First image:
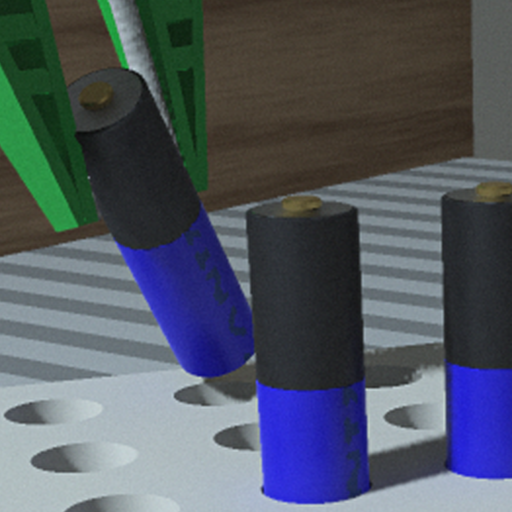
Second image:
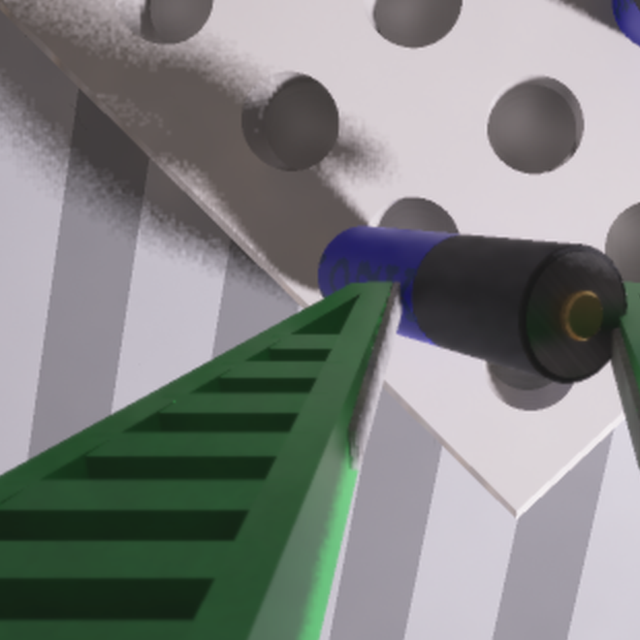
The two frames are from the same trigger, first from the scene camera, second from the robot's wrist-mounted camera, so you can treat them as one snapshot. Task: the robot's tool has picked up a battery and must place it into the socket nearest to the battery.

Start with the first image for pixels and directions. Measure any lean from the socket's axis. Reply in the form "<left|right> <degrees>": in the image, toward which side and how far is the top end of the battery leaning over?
left 17
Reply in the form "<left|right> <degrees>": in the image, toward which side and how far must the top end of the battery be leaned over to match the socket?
right 17
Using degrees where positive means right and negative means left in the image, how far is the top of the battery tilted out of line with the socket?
-17°
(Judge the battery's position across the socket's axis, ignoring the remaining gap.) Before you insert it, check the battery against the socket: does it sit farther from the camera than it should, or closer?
Farther
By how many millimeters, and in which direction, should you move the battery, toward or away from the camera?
8.0 mm toward the camera
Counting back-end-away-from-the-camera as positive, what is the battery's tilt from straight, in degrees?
-31 degrees
